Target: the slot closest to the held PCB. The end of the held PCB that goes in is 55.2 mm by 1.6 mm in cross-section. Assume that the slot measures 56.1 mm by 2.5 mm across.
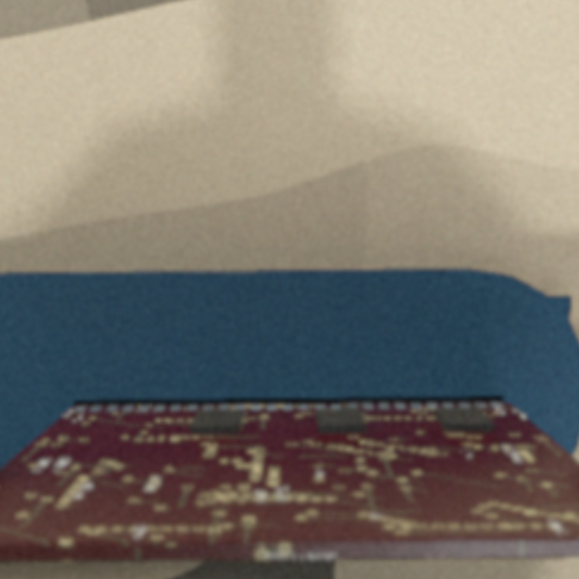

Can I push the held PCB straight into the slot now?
Yes. It's lined up and straight, so slide it straight in.
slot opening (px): (288, 407)
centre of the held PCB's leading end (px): (291, 410)
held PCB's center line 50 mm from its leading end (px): (290, 496)
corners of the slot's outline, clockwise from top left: (73, 399), (504, 395), (503, 414), (74, 418)
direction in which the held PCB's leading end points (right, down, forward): [0.00, -0.26, 0.97]
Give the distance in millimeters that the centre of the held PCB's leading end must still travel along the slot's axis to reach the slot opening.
Unclear when looking along the axis: about 0 to 17 mm. A side view would help.
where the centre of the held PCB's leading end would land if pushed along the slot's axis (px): (291, 405)
